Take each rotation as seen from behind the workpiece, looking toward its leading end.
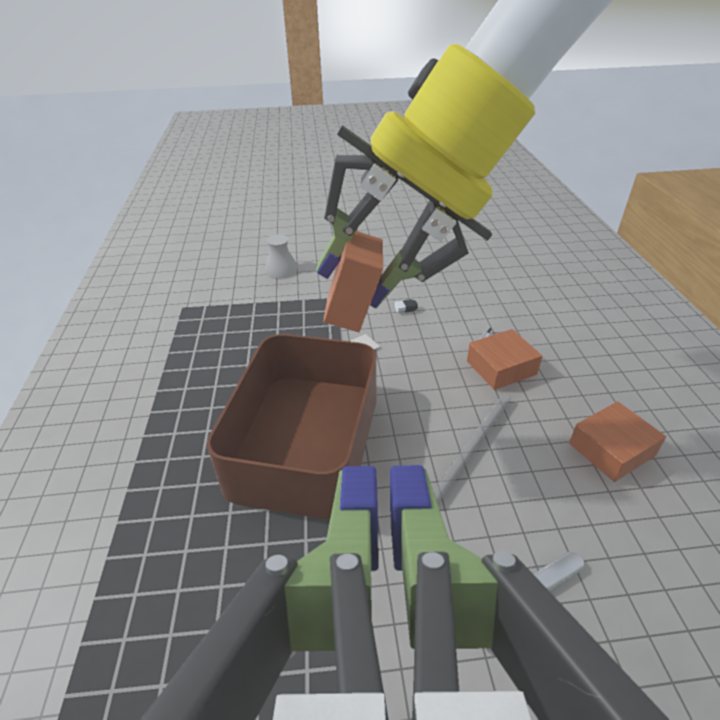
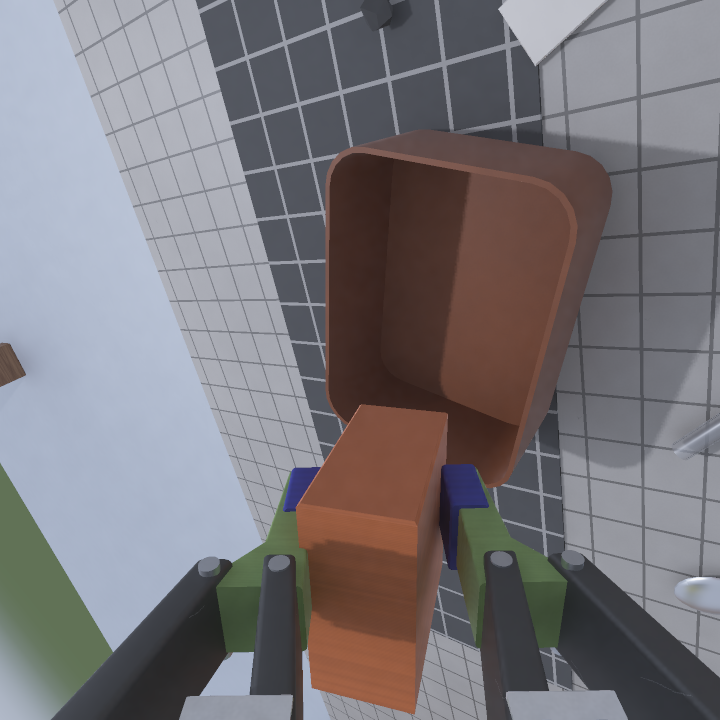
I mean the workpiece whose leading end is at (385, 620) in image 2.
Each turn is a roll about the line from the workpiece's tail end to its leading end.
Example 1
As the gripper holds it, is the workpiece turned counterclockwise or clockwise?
Clockwise

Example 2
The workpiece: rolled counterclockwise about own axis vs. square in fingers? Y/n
No
